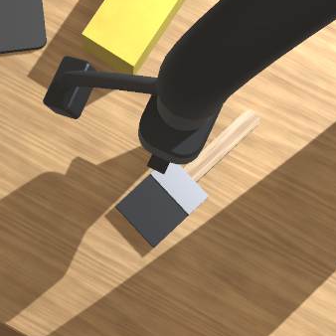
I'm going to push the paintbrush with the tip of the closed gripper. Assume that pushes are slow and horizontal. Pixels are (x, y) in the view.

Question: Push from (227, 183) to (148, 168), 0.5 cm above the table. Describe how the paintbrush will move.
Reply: It slides, and turns counterclockwise by about 35° (seen from above).
